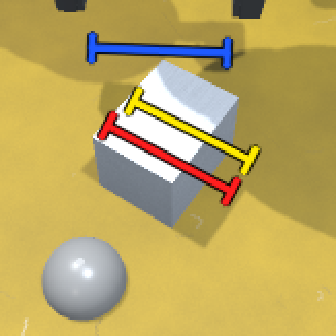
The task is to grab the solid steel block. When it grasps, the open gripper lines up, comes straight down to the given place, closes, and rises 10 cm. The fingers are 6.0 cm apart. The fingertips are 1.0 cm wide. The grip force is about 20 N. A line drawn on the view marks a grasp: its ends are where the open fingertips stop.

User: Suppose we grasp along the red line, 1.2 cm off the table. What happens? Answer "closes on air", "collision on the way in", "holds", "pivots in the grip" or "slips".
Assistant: holds
